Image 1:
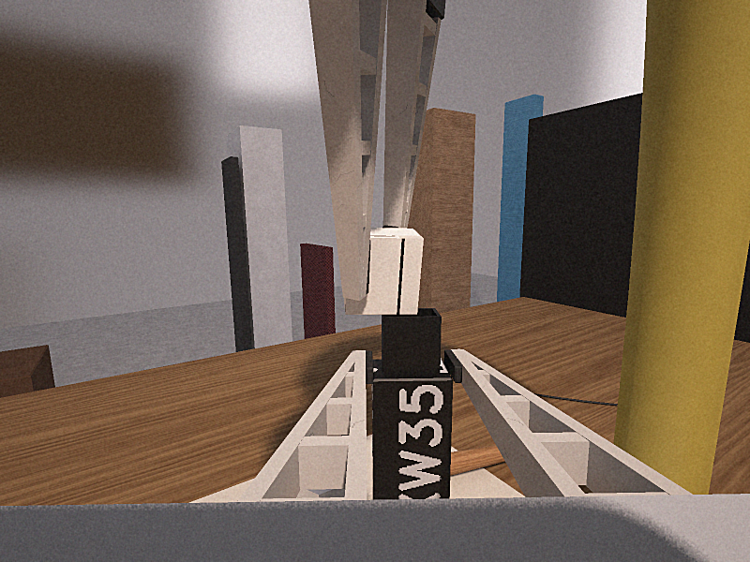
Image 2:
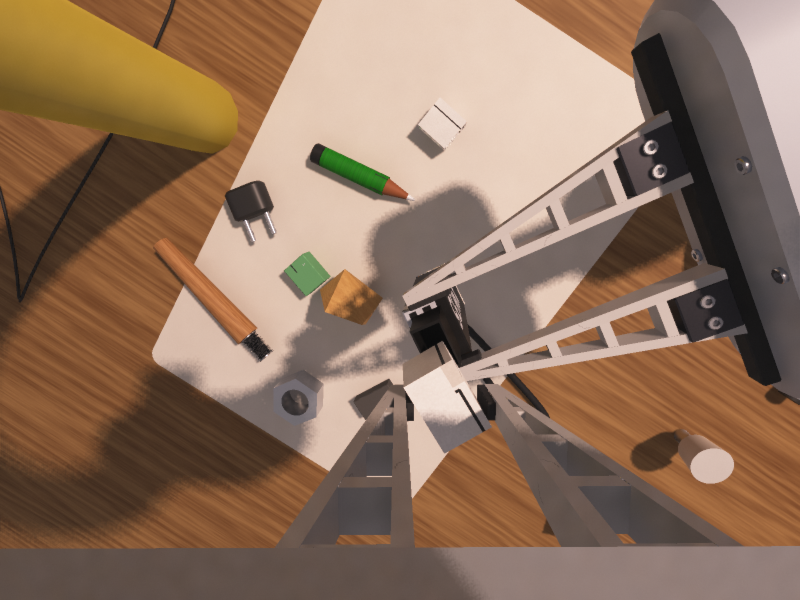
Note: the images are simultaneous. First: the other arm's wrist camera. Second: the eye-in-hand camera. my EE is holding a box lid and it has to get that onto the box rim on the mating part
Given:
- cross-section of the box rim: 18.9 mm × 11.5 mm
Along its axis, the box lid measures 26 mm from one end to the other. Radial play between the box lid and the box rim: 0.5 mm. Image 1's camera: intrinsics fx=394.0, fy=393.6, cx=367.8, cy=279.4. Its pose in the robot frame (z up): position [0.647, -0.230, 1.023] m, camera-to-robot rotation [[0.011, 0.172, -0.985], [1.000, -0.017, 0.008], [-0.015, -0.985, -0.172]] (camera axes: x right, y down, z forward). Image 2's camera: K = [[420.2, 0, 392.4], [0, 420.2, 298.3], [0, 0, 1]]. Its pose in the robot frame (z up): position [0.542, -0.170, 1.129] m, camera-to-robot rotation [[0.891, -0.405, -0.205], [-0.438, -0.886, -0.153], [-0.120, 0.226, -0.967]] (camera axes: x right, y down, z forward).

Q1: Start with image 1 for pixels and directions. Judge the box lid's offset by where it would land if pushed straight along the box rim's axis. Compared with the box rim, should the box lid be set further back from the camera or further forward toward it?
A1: Further forward
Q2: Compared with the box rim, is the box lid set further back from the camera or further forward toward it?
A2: Further back
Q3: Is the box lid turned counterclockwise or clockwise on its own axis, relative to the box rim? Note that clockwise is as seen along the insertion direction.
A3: Counterclockwise
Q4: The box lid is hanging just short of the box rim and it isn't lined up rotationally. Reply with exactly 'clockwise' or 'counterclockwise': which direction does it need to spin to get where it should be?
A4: clockwise
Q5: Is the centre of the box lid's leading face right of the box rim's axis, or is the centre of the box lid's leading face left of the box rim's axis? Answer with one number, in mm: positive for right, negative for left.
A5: -10.7
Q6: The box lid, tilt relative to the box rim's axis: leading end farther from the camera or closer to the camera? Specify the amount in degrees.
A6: Farther, 8°
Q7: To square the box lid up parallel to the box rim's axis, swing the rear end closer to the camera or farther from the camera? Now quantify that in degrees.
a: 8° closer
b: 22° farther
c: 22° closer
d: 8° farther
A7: d
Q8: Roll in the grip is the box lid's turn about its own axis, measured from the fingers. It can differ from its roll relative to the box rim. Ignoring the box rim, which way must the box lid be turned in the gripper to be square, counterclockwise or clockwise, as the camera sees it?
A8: It must be turned clockwise in the gripper.
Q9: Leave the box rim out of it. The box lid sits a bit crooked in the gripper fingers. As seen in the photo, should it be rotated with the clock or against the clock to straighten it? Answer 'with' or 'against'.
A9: with
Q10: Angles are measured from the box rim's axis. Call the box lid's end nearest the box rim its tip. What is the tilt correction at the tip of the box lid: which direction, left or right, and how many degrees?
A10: Right, 3°
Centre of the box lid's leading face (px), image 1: (378, 305)
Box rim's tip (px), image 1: (410, 312)
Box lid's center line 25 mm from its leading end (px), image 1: (382, 234)
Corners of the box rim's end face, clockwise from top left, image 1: (381, 308), (435, 308), (441, 316), (382, 317)
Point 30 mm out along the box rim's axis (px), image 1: (410, 222)
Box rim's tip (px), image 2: (435, 349)
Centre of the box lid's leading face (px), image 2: (439, 380)
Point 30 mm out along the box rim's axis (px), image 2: (432, 385)
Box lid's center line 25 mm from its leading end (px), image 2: (447, 406)
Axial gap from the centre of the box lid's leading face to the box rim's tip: 1.7 mm
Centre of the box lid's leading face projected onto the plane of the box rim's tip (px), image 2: (439, 378)
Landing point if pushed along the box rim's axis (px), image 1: (378, 310)
